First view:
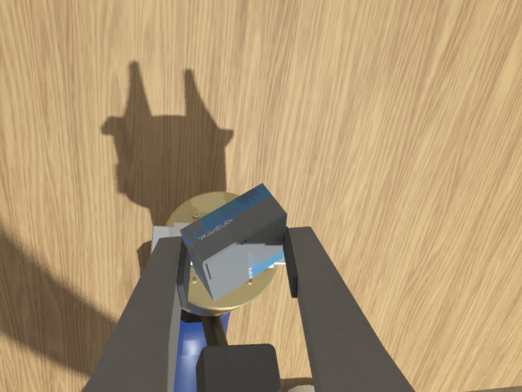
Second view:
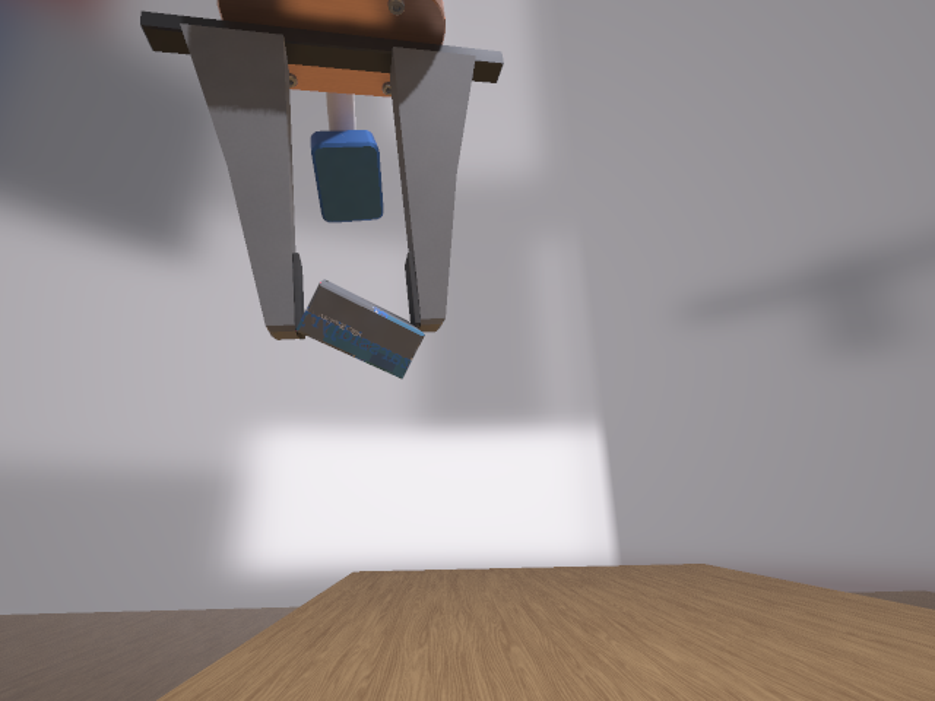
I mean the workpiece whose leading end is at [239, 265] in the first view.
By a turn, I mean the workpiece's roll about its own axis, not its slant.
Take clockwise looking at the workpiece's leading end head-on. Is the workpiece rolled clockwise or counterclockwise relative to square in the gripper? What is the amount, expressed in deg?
Clockwise, 29°
